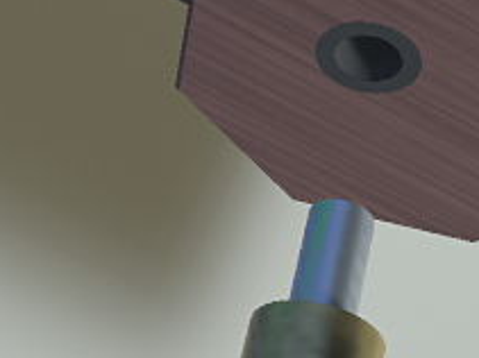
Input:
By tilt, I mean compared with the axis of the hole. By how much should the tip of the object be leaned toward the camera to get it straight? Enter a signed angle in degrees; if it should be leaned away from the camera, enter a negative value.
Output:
-4°
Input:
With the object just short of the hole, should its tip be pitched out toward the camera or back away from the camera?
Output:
Back away from the camera
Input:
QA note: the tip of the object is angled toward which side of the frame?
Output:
Right
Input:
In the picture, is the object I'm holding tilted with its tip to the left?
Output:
No
